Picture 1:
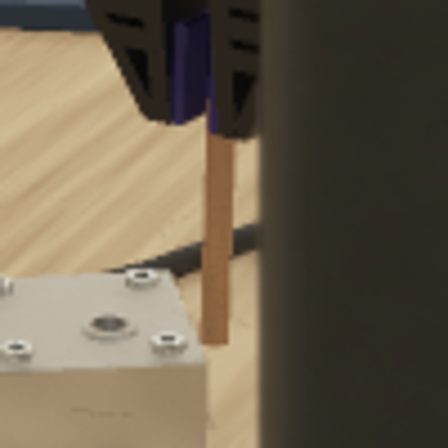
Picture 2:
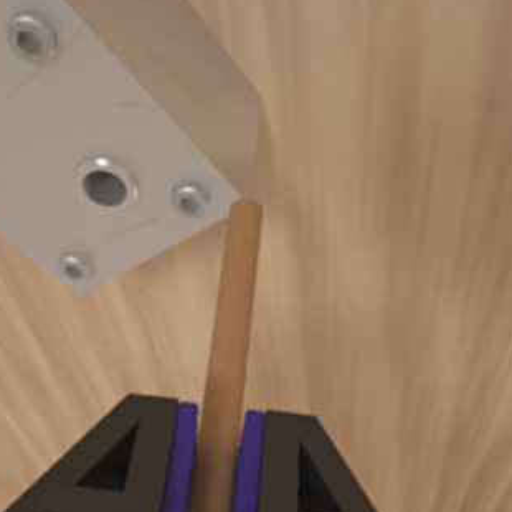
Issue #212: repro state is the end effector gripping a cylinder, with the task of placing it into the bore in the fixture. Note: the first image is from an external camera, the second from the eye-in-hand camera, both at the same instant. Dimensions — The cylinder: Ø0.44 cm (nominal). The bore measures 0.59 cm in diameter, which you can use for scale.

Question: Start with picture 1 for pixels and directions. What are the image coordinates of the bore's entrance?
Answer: (109, 323)
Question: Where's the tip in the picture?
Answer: (214, 341)
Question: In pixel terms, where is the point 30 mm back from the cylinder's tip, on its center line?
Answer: (220, 152)
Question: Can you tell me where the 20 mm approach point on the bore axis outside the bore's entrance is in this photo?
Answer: (111, 201)
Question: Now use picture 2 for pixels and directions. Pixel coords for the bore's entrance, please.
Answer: (104, 188)
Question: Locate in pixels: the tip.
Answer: (246, 211)
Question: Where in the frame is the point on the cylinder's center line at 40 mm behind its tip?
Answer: (212, 488)
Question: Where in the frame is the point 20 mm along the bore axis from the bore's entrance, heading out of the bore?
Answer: (72, 305)
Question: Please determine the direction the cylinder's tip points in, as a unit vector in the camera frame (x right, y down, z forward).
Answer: [0.10, -0.86, 0.51]
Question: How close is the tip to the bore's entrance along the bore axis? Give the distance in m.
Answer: 0.0015 m
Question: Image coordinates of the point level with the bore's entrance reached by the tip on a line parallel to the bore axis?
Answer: (247, 203)
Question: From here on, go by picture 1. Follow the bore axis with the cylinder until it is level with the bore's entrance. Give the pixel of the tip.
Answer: (214, 350)
